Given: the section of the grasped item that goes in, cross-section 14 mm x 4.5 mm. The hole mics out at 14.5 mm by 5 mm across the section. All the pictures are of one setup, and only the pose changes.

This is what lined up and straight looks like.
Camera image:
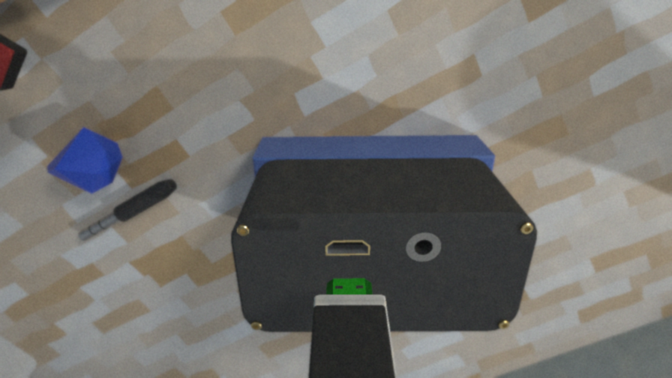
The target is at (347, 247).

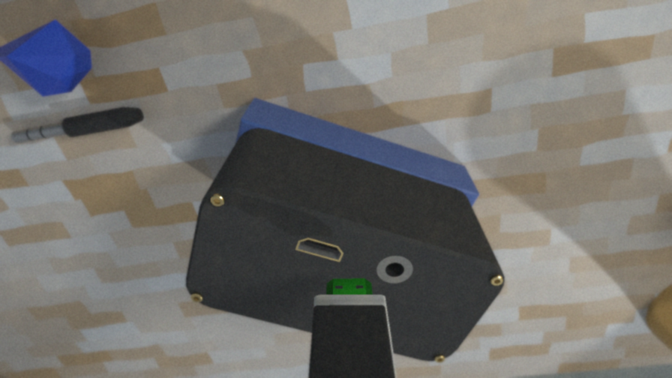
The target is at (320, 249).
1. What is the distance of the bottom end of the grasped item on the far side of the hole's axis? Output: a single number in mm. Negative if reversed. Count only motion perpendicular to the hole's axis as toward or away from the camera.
3.0

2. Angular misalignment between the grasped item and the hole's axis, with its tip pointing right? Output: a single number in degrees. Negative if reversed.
-1

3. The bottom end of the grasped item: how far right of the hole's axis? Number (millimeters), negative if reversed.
9.8

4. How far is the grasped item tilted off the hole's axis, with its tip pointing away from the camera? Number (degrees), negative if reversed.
4

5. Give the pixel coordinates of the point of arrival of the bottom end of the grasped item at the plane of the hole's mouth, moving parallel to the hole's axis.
(349, 257)

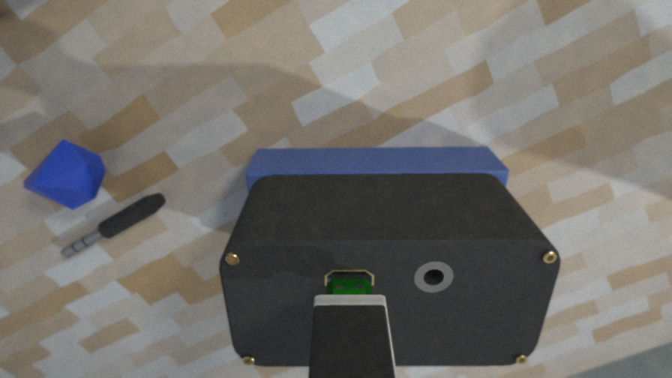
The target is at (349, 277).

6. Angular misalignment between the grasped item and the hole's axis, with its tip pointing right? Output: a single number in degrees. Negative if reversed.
0

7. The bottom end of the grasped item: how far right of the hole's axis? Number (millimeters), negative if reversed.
-0.2

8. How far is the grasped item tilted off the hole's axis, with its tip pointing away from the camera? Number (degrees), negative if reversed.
0

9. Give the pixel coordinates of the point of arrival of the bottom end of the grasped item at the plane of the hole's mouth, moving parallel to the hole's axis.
(348, 277)

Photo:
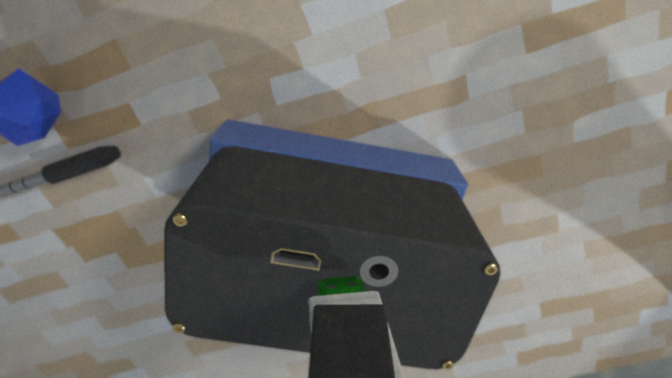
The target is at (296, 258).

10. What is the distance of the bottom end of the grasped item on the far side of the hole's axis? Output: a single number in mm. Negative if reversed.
4.1

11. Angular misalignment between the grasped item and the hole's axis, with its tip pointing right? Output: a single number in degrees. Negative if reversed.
-7

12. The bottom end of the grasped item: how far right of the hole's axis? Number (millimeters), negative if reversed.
14.2

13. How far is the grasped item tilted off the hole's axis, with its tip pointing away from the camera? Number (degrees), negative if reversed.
-1

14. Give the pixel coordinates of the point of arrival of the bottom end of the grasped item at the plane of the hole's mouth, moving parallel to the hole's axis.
(339, 272)

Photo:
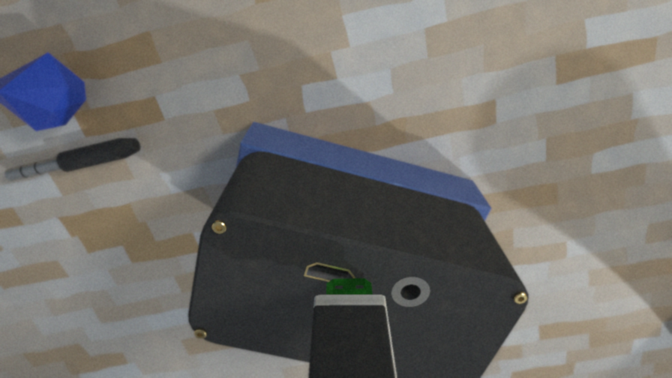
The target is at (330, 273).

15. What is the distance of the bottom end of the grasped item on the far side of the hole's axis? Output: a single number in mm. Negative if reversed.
2.2

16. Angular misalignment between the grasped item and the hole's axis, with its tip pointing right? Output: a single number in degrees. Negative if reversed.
0

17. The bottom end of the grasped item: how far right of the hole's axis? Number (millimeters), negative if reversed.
5.8

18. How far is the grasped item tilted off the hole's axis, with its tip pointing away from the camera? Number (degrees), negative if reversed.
0

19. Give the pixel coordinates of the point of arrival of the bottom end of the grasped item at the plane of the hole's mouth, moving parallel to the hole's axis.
(348, 279)

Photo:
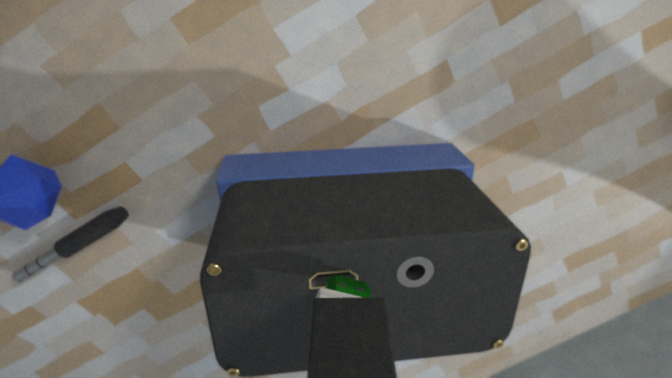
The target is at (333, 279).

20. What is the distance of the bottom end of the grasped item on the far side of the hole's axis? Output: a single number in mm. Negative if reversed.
-0.1

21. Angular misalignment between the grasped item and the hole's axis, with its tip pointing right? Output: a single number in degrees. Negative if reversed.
7

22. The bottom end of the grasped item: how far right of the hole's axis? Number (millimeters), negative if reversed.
4.5

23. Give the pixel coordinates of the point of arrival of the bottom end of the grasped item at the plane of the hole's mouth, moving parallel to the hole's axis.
(347, 276)

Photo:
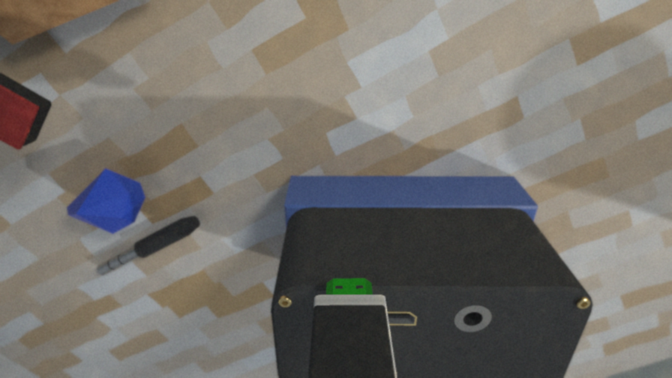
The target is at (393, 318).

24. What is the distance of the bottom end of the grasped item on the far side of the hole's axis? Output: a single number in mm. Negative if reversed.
-19.3

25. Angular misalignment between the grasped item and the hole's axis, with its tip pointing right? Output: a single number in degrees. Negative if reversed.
0

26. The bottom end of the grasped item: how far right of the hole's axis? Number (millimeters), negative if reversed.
-13.3

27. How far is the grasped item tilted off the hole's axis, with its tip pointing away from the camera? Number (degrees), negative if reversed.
2

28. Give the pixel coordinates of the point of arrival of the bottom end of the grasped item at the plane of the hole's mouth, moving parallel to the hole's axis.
(348, 278)

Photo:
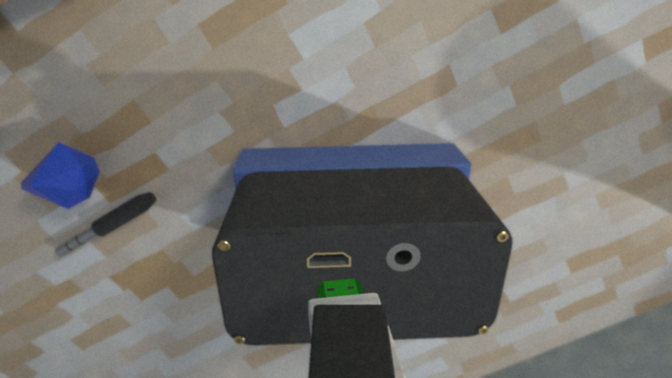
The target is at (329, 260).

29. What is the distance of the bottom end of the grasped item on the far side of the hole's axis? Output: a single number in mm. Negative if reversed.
-3.9

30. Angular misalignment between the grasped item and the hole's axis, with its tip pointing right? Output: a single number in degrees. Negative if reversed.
-5

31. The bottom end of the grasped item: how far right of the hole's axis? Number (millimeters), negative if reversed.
2.8

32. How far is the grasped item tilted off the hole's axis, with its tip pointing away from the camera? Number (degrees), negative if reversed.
1

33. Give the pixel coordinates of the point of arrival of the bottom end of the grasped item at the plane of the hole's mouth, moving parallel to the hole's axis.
(336, 250)
